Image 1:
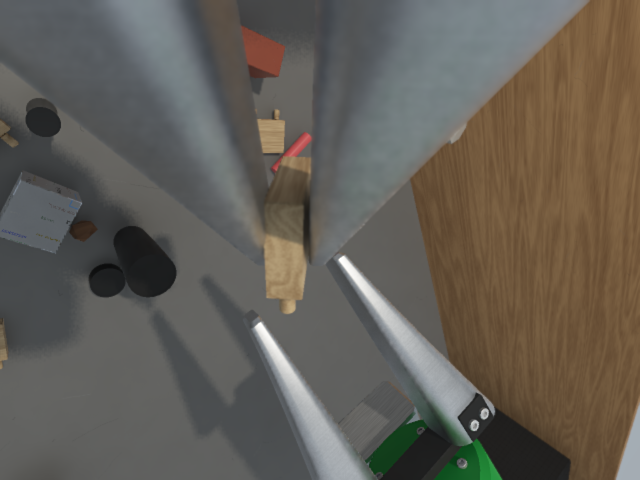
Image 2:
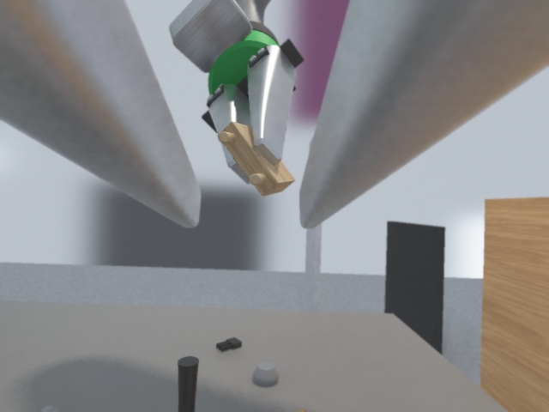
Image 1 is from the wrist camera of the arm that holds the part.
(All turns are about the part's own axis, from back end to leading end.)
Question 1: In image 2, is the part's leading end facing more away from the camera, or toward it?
Toward
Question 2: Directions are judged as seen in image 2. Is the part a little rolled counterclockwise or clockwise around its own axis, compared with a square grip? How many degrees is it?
Counterclockwise, 4°
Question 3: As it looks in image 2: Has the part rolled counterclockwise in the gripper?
Yes
